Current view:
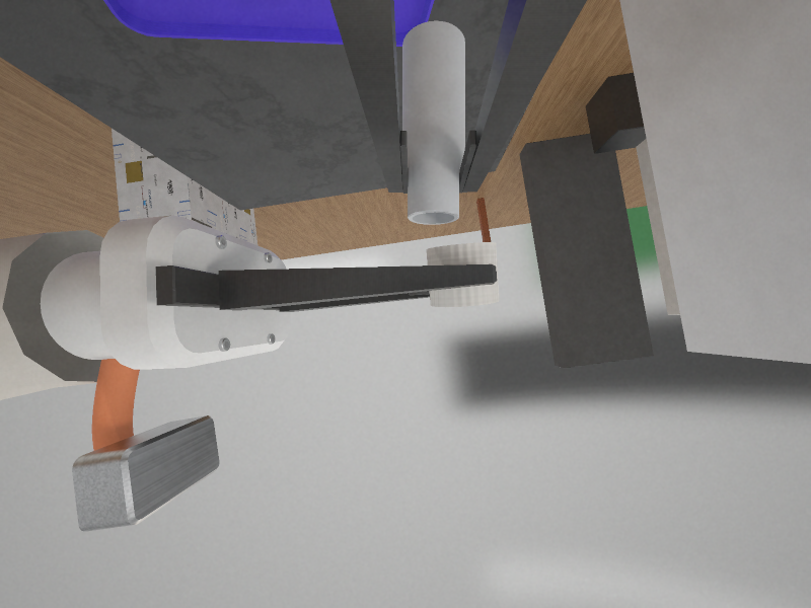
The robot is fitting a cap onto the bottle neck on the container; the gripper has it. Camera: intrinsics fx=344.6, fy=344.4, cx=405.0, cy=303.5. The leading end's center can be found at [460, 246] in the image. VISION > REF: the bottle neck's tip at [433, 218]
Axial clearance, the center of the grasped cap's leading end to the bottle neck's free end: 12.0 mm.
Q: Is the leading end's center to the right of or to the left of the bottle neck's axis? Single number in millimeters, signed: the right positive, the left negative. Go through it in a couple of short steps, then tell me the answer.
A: Leading end at [460, 246], bottle neck at [433, 218]
Gap along the axis ≈ 12.0 mm
Pushed straight on, it lands at [460, 215]
Its miss has a component of 27.2 px to the right
Scale that way ≈ 2.57 px/mm
Offset = 27.2 / 2.57 = 10.6 mm
Answer: +10.6
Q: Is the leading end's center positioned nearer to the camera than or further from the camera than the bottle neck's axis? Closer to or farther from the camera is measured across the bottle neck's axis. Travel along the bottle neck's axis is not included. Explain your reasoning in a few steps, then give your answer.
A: Leading end at [460, 246], bottle neck at [433, 218]
Gap along the axis ≈ 12.0 mm
Pushed straight on, it lands at [460, 215]
Its miss has a component of 2.3 px nearer to the camera
Scale that way ≈ 0.69 px/mm
Offset = 2.3 / 0.69 = 3.3 mm
Answer: Nearer
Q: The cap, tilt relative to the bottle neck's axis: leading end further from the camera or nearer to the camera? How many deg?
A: 7° nearer
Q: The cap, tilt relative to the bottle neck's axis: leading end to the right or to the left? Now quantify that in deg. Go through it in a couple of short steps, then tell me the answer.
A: Leading end at [460, 246]
20 mm back along its center line: [464, 298]
If it were straight, that would be at [460, 298]
The difference has a component of 3.8 px to the right
At about 2.62 px/mm, that's 3.8 / 2.62 = 1.5 mm
Its tail end leans asin(1.5 / 20) = 4° that way, so its leading end points to the left
Answer: 4° left
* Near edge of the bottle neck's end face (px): [432, 211]
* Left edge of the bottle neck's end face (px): [408, 219]
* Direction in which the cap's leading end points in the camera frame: [-0.08, -0.99, -0.09]
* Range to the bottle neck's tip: 14.2 cm
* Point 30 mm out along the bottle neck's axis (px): [433, 293]
